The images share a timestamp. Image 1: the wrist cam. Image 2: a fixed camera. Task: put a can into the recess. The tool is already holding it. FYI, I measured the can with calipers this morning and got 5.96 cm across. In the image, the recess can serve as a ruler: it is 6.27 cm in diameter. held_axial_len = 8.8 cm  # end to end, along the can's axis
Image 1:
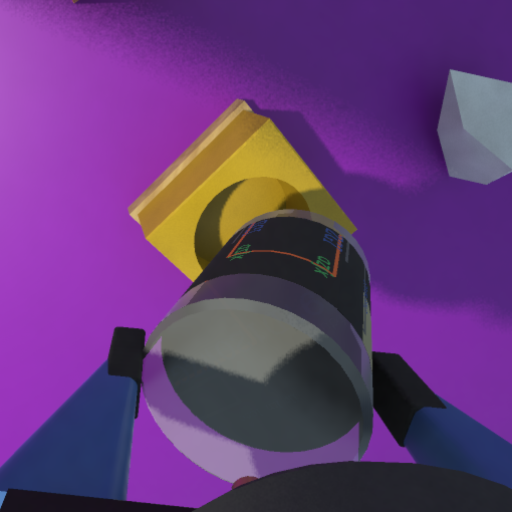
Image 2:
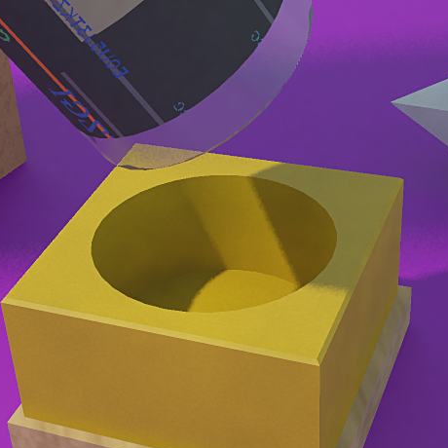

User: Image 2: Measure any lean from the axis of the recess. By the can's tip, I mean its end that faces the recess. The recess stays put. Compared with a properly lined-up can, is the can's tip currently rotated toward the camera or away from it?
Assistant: The tip is rotated 11.8° away from the camera.
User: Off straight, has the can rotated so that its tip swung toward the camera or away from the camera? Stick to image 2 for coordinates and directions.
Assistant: Away from the camera
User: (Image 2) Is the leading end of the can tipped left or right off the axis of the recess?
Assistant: Right
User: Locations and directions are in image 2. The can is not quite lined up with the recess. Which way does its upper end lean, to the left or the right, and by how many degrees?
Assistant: To the left, 29.7°
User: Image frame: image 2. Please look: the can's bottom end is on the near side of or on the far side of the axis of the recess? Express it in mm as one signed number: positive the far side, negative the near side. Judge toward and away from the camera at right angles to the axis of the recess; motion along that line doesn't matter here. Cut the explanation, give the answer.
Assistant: -0.2
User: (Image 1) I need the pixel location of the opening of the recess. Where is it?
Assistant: x=253, y=236
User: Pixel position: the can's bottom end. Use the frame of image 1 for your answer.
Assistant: x=290, y=276
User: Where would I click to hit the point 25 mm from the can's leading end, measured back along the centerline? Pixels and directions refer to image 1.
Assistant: x=280, y=301
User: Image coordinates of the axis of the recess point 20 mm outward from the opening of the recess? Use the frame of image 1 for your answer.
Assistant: x=267, y=252
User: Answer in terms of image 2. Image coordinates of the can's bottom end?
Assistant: x=202, y=73
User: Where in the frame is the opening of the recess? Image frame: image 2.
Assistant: x=212, y=237
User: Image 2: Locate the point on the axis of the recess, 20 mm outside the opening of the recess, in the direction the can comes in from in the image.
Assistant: x=208, y=169
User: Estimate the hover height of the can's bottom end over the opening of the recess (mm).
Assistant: 45.9
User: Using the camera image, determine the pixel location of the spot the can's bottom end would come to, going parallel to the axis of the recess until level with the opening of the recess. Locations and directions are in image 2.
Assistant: x=213, y=238
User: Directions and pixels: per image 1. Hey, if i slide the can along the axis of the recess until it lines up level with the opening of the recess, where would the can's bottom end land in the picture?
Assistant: x=253, y=237
